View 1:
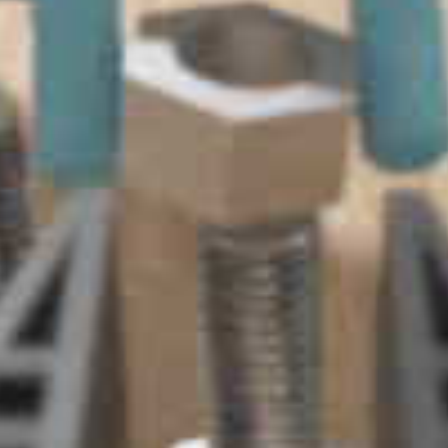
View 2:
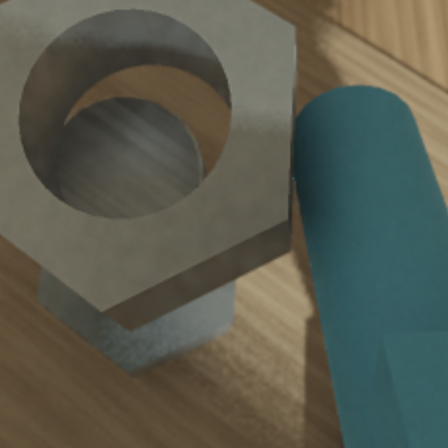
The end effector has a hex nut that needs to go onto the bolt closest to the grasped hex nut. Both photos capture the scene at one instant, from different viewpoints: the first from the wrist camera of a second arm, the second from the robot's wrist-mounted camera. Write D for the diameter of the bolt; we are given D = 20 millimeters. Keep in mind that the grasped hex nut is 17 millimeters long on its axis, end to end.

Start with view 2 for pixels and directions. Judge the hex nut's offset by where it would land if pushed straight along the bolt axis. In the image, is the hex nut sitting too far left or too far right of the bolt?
Right
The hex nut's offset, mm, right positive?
3.2 mm
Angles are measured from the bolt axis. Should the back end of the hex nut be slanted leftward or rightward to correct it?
It should be slanted rightward.
